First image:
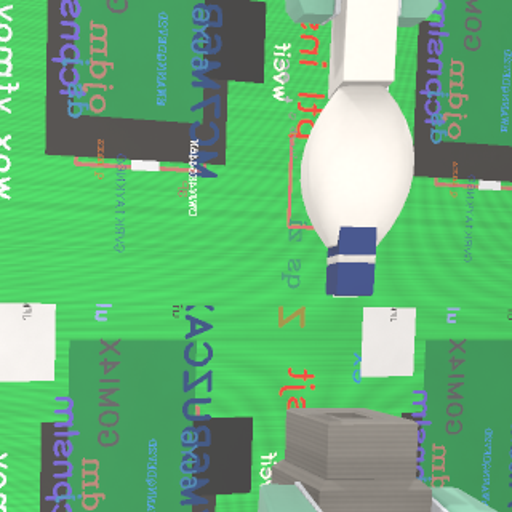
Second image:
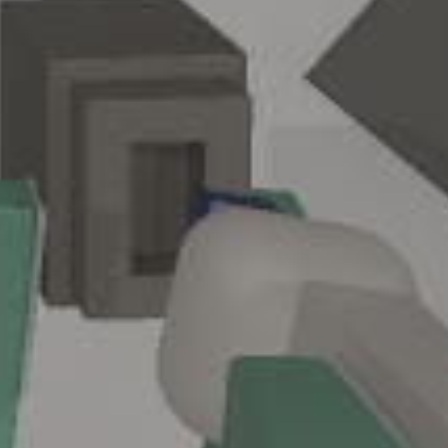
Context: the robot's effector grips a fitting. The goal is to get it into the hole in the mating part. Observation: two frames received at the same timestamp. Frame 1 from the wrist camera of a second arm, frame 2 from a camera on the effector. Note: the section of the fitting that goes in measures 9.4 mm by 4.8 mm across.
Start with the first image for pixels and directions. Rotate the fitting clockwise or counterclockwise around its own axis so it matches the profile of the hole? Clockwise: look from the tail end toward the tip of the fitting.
counterclockwise
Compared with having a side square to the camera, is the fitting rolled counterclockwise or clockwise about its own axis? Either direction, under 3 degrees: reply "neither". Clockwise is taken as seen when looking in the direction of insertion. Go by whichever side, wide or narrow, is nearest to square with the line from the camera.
counterclockwise
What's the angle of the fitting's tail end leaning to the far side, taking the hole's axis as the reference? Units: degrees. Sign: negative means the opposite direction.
0
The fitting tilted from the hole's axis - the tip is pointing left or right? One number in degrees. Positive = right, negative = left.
-1
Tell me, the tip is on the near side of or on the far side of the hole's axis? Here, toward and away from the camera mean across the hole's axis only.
far side
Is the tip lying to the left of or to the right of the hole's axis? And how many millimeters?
0 mm
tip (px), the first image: (348, 295)
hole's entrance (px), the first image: (348, 414)
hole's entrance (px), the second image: (169, 211)
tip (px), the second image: (216, 258)
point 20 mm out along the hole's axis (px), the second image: (229, 286)
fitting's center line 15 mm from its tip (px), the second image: (275, 322)
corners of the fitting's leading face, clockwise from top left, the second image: (198, 189), (264, 200), (234, 326), (169, 316)
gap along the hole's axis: 17 mm
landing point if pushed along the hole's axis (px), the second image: (167, 198)
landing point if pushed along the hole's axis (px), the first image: (344, 413)
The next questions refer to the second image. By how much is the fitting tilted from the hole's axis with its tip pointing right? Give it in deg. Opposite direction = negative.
-1
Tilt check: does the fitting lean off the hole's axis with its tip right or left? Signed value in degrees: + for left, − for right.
1
